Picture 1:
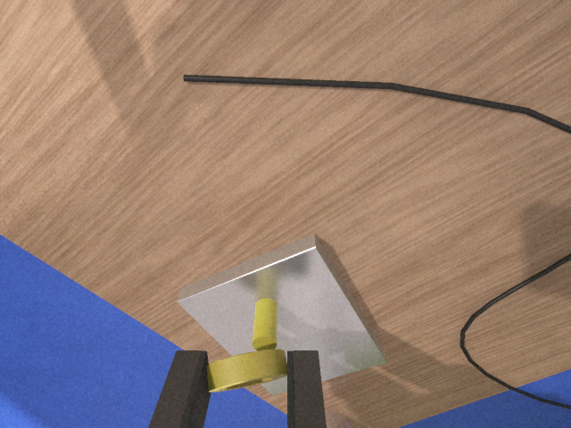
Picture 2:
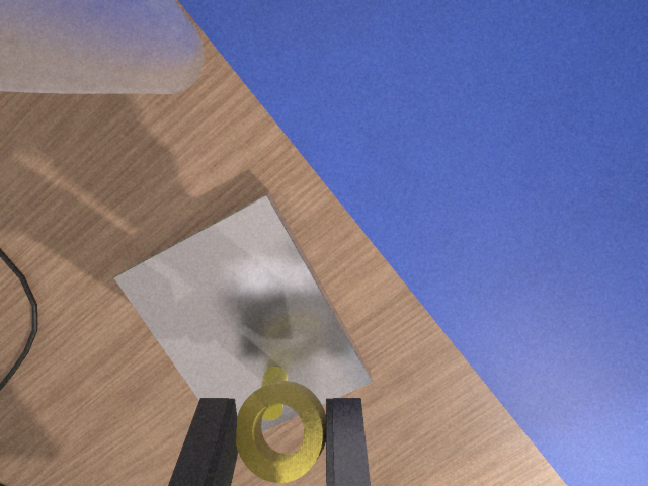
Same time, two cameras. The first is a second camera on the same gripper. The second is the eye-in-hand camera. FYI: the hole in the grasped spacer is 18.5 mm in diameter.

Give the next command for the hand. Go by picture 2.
Tilt the grasped spacer's back end 16° to the right and 25° further from the camera, pivoting on its leading end. Move the grasped spacer 7.0 mm to the left. Then guide it straight on.
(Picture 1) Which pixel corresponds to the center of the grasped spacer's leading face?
[246, 358]
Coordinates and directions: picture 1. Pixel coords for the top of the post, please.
[264, 344]
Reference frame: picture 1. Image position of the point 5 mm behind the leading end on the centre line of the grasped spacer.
[248, 372]
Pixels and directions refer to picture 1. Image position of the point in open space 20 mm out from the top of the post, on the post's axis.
[261, 390]
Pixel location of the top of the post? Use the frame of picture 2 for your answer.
[269, 408]
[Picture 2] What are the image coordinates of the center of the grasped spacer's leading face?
[285, 426]
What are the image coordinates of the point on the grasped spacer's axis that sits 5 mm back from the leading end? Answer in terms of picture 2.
[281, 429]
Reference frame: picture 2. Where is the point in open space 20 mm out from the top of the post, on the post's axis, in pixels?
[261, 448]
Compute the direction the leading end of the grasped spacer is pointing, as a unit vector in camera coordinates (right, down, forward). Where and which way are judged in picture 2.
[0.20, 0.21, 0.96]
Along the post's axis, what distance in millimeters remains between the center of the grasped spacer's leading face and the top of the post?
7.7 mm
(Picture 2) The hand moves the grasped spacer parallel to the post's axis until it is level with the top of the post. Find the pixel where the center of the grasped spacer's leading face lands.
[287, 412]
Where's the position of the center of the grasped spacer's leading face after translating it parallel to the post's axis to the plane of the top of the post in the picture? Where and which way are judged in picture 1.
[247, 342]
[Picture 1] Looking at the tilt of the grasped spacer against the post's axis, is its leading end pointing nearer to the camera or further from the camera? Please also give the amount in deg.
26° nearer
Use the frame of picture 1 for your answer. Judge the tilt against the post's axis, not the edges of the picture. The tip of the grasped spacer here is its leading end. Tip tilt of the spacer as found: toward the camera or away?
As found, the tip is tilted 26° toward the camera.
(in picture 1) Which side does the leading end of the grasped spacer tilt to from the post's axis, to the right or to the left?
left
